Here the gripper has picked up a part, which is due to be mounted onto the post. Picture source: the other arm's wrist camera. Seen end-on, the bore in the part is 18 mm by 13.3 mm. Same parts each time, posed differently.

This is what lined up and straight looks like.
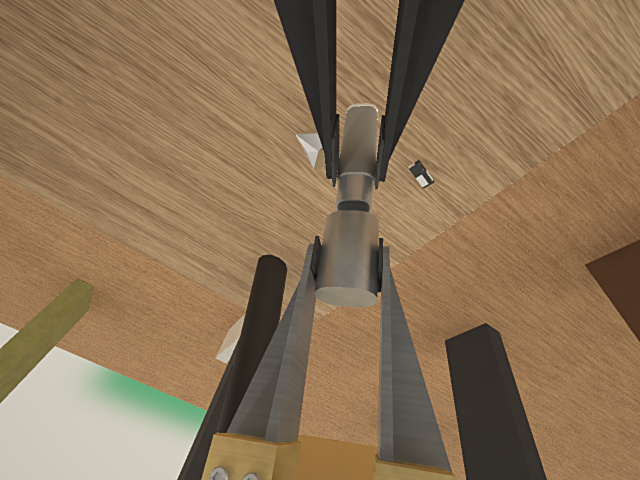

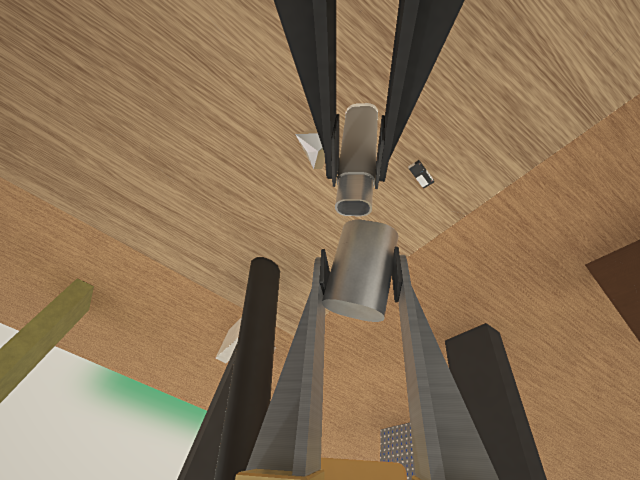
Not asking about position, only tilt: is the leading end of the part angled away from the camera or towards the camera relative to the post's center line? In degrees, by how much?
Towards, 3°
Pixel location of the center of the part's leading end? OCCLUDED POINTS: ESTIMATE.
[370, 232]
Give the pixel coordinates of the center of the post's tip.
[353, 208]
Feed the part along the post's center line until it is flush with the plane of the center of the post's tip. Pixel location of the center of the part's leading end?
[371, 208]
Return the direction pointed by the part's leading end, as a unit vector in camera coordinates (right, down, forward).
[0.27, -0.84, 0.47]

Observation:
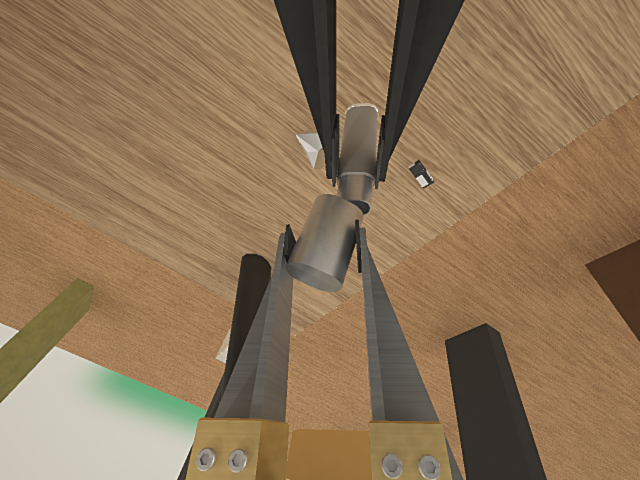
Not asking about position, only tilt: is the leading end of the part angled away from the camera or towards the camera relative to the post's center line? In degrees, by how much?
Towards, 1°
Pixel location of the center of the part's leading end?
[338, 210]
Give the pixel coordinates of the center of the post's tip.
[353, 208]
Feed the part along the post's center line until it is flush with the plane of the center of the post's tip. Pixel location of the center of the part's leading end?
[339, 205]
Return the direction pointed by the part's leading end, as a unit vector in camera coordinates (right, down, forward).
[0.31, -0.81, 0.49]

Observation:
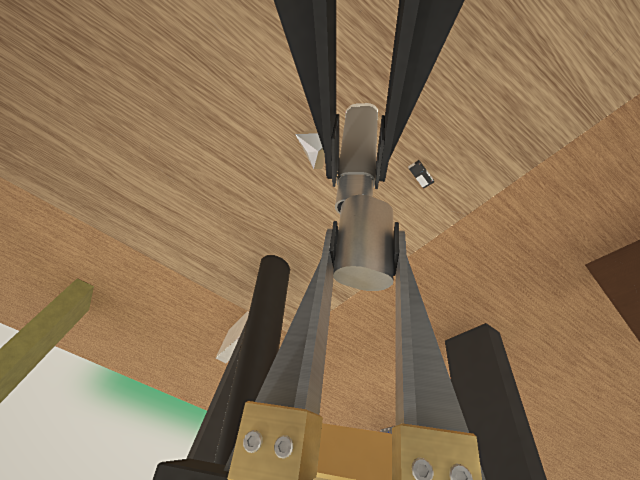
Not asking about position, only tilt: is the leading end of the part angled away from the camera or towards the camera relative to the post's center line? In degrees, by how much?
0°
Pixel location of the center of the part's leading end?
[366, 210]
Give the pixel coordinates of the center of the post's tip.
[353, 208]
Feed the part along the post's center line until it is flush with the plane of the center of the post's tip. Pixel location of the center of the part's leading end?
[366, 209]
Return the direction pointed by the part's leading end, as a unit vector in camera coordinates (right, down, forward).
[0.13, -0.83, 0.54]
